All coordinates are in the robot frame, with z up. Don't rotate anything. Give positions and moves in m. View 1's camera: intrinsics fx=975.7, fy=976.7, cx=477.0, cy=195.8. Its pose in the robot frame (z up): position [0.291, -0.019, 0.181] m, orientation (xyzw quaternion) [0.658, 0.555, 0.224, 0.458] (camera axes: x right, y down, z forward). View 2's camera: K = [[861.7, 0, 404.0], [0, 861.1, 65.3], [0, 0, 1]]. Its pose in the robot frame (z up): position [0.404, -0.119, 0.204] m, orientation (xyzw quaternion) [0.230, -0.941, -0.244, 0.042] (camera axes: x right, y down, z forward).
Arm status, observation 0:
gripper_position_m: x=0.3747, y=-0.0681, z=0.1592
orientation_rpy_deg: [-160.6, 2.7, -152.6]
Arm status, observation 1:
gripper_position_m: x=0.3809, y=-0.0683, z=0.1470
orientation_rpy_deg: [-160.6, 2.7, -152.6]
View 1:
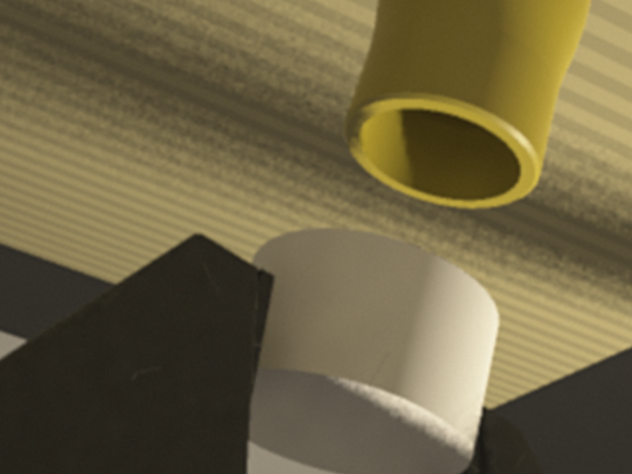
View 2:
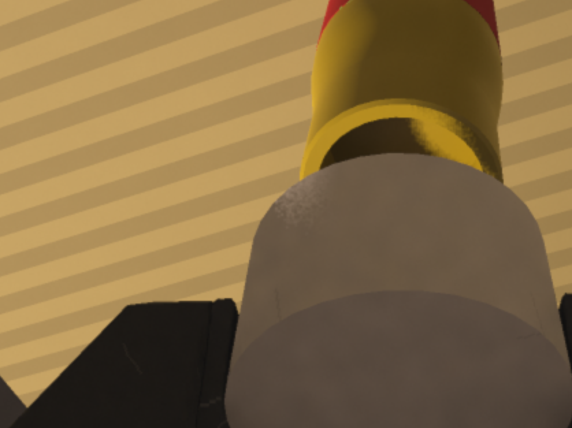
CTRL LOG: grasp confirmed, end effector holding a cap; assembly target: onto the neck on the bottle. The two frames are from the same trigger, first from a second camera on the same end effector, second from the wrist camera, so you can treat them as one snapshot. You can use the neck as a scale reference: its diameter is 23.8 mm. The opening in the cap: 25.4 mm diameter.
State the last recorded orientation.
[-160.6, 2.7, -152.6]
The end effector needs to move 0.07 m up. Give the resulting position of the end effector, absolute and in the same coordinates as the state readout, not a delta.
x=0.3809, y=-0.0683, z=0.2170
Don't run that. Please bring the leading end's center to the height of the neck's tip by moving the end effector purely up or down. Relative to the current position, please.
x=0.0000, y=0.0000, z=-0.0178
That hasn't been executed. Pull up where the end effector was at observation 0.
x=0.3747, y=-0.0681, z=0.1592
